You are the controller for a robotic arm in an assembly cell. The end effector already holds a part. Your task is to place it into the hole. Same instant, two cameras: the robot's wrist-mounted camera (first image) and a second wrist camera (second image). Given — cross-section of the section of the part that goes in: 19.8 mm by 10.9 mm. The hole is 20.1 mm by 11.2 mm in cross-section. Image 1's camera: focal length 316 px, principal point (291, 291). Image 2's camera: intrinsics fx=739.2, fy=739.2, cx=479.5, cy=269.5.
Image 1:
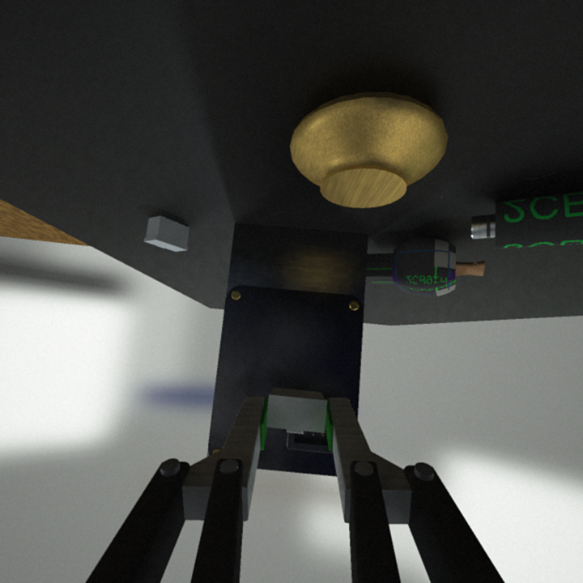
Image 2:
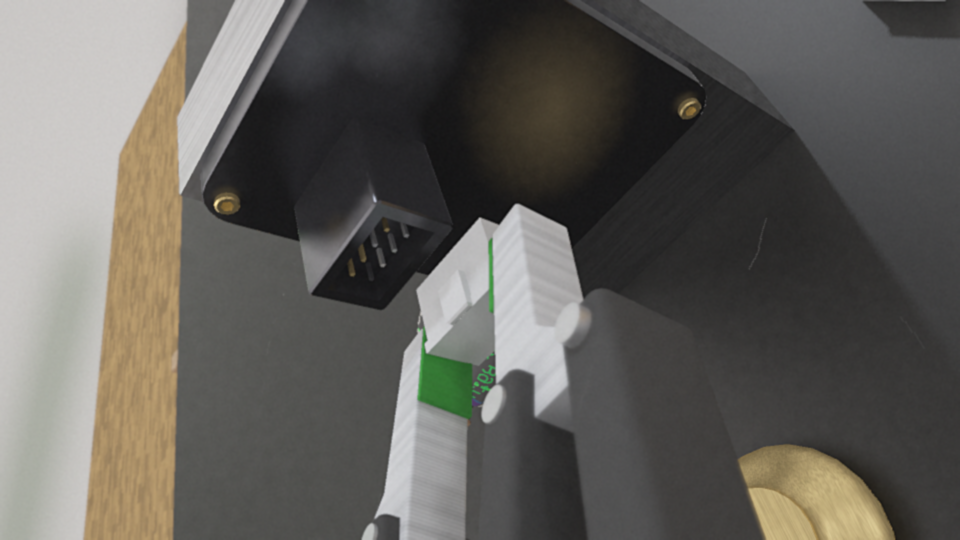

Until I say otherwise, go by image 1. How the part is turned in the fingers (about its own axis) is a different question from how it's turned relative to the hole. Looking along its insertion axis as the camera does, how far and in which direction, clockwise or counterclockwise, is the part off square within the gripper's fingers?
It's 5.2° clockwise off square in the fingers.
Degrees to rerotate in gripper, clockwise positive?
-5.2°
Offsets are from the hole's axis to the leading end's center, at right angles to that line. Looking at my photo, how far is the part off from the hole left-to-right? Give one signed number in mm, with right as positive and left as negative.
-9.6 mm
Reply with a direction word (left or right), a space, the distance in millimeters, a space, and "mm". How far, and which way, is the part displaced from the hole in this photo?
left 9.6 mm
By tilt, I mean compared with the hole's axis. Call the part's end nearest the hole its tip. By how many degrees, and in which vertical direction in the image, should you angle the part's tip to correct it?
3.0° down
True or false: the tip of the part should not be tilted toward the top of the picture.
True
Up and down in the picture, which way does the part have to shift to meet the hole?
Down
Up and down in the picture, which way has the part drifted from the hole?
Up
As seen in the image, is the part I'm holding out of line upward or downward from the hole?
upward
